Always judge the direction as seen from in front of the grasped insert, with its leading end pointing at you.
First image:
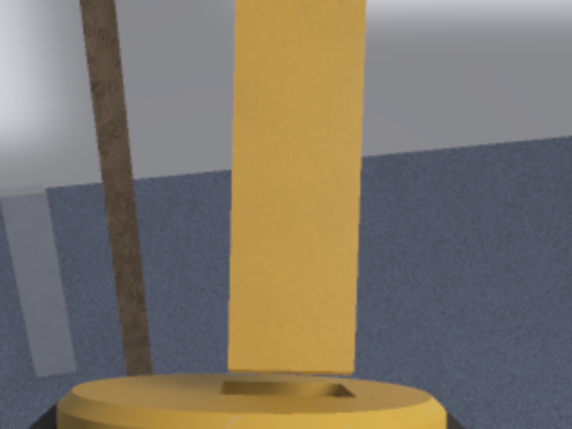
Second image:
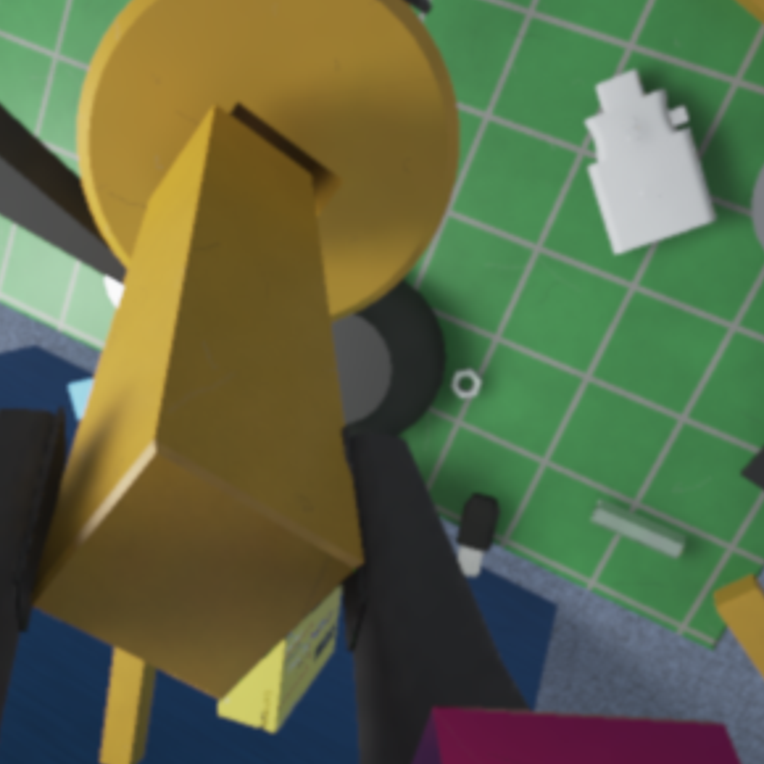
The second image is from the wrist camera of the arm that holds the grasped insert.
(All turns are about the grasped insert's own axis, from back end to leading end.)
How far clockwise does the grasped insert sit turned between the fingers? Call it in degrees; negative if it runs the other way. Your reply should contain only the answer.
-31

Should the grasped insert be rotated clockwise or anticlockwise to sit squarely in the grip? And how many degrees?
Clockwise, 31 deg
